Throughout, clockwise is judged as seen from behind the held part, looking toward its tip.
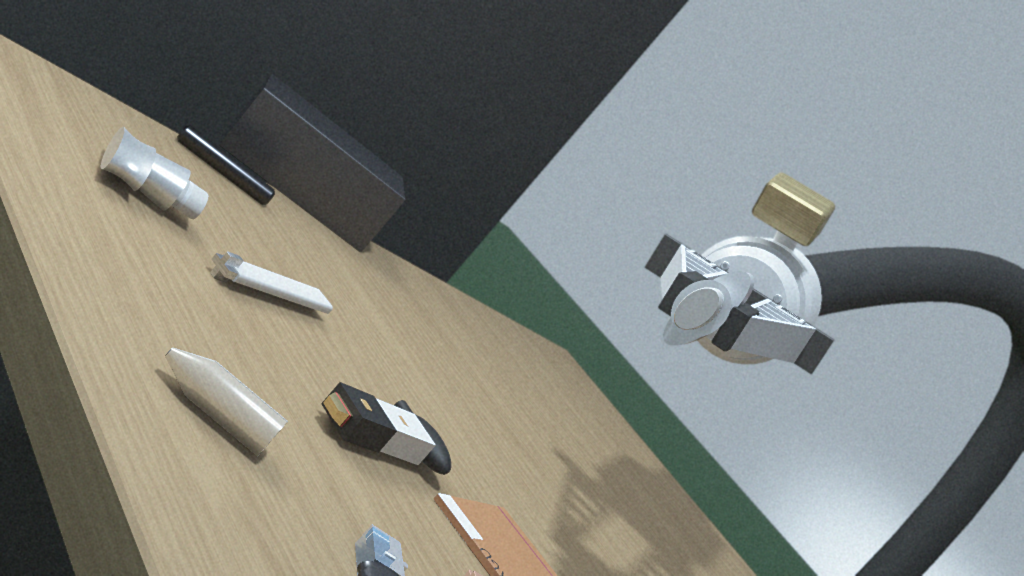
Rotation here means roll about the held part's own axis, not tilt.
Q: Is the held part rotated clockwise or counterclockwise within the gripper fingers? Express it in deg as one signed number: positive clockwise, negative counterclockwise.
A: -18
